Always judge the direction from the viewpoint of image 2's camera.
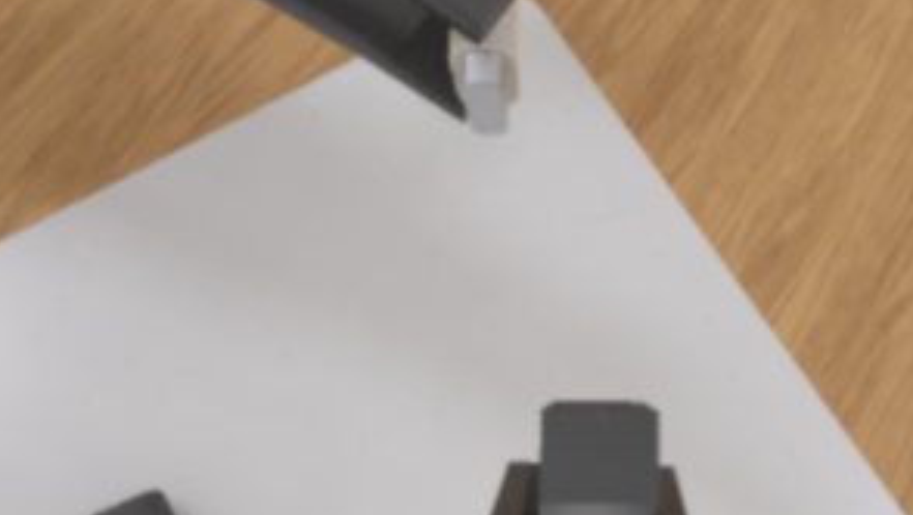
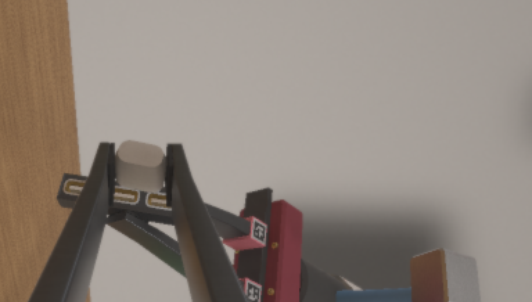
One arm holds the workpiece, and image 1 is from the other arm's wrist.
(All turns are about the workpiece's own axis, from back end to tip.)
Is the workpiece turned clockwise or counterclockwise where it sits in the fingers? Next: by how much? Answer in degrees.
Clockwise, 12 deg
